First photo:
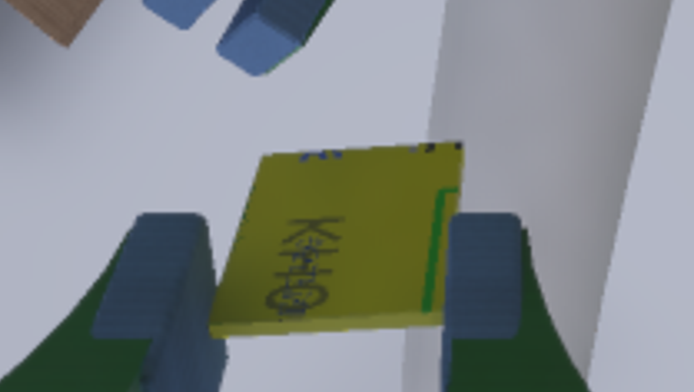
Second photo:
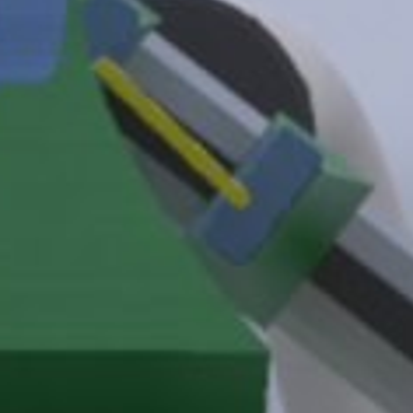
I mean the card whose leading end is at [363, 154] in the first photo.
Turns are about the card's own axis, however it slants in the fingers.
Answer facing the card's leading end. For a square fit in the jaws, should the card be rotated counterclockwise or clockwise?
Counterclockwise
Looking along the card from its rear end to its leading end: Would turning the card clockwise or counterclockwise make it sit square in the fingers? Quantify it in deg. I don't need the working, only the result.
Clockwise, 6°
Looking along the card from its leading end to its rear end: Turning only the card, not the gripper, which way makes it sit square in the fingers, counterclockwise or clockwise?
Counterclockwise
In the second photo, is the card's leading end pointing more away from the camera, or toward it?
Toward
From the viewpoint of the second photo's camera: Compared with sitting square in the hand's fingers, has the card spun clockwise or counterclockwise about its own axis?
Clockwise
